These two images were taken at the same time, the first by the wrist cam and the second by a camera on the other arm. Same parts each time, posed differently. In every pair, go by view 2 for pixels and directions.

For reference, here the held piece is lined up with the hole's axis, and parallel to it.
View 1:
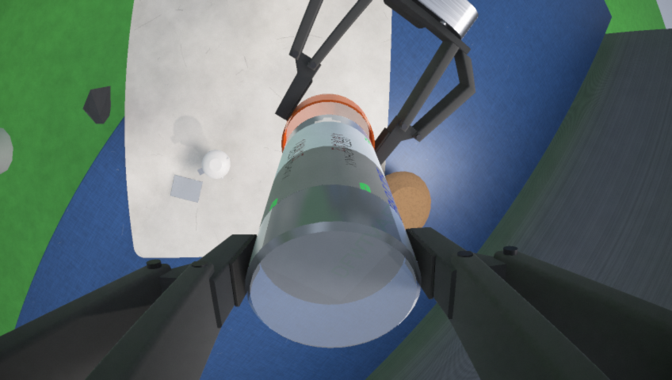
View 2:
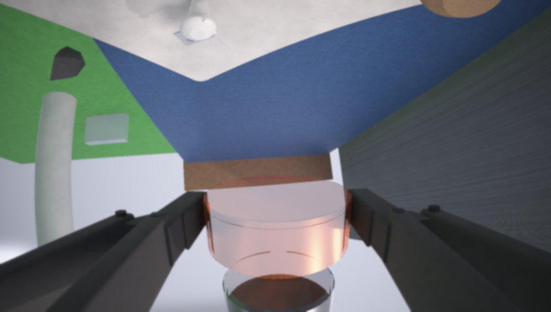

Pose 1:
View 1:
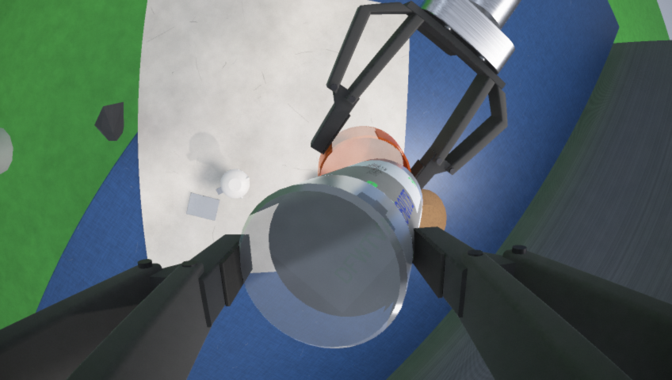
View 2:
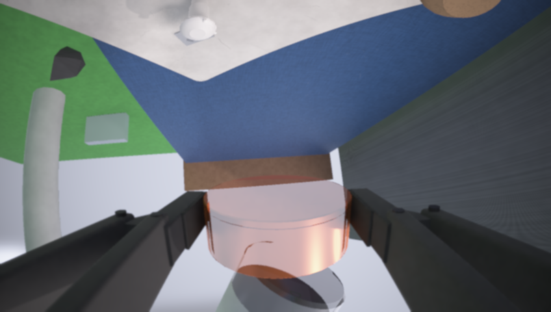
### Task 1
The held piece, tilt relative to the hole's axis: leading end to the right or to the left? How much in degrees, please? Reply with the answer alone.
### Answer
25° right

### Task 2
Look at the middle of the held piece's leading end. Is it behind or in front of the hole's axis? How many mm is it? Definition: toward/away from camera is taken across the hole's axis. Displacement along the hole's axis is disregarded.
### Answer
1.6 mm behind

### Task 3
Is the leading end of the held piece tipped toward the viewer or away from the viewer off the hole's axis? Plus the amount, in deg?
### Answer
5° away
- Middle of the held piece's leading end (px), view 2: [298, 269]
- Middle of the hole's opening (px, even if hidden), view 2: [277, 239]
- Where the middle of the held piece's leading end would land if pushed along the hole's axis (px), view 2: [298, 237]
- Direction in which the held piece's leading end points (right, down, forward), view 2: [0.42, -0.91, -0.09]
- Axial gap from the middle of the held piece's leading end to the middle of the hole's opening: 19.5 mm

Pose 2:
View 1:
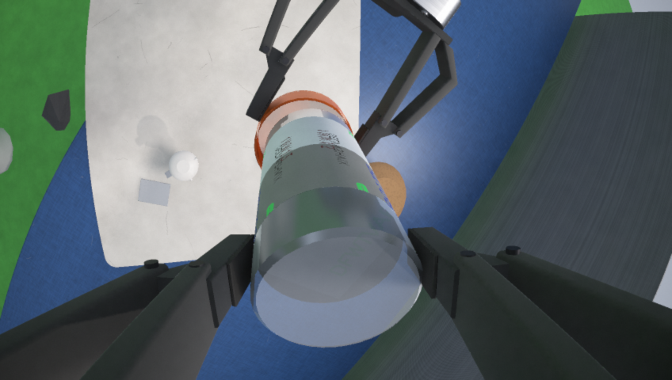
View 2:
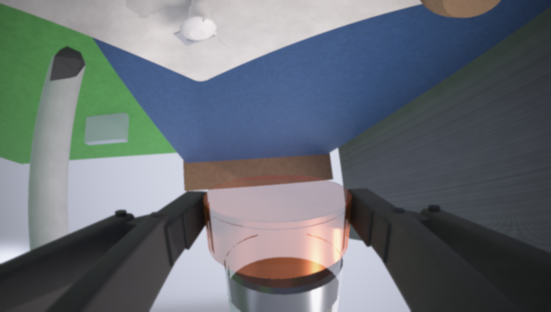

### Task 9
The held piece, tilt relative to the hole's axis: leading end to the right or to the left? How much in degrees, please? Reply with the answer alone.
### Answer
0°

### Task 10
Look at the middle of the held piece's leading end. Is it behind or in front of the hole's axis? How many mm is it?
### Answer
1.8 mm in front

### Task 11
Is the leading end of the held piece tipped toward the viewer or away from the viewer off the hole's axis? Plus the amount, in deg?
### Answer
0°
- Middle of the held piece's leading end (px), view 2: [283, 254]
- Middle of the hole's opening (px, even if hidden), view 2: [277, 239]
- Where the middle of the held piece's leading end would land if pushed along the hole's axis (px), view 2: [283, 240]
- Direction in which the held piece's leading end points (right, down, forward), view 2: [-0.02, -0.99, -0.17]
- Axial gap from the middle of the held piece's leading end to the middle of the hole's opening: 8.2 mm

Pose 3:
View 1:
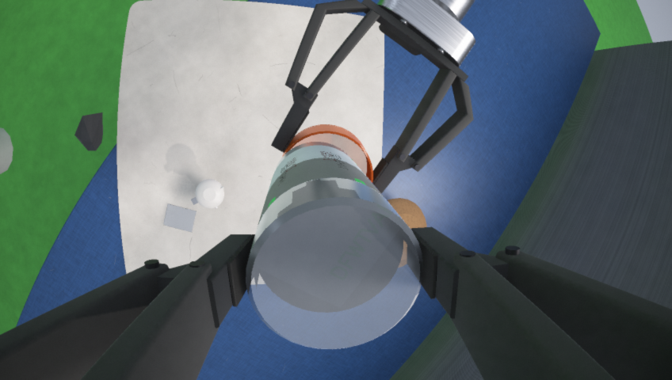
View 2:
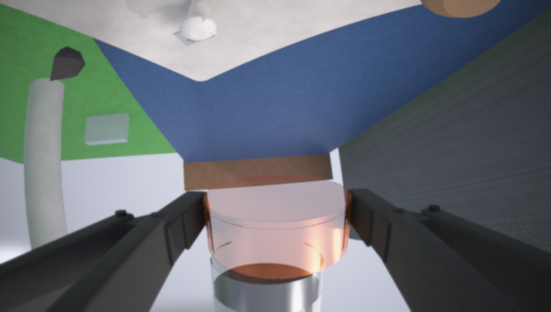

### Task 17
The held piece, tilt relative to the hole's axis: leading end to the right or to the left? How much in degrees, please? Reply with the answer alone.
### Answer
2° right

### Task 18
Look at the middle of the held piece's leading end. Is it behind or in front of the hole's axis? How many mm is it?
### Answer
4.4 mm behind

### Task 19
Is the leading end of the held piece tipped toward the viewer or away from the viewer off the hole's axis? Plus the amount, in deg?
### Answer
7° away
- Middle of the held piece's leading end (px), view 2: [266, 253]
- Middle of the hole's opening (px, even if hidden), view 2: [277, 239]
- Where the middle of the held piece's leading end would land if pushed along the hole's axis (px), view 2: [266, 235]
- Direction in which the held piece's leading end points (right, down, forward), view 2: [0.01, -1.00, -0.04]
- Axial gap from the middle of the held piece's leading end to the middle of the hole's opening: 11.1 mm

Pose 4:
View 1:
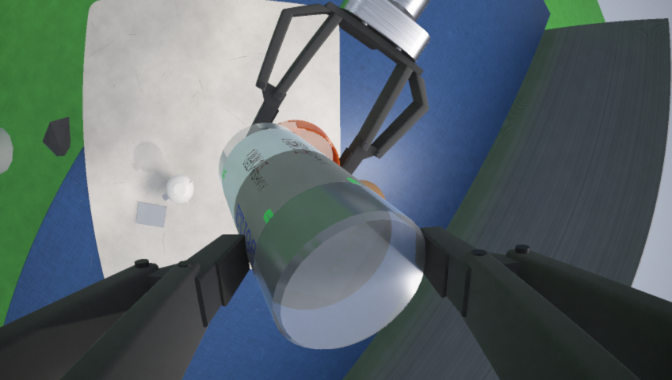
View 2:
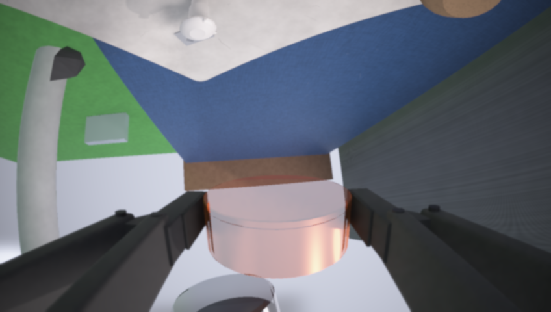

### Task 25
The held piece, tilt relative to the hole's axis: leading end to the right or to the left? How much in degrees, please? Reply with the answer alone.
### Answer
9° left

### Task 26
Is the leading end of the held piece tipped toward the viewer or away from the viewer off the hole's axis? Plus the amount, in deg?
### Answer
10° away
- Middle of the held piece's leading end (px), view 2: [221, 295]
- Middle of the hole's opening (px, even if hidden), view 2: [277, 239]
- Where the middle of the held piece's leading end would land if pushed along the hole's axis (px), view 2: [213, 240]
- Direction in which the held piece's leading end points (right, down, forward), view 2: [-0.20, -0.98, -0.02]
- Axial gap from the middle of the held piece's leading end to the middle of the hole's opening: 35.9 mm
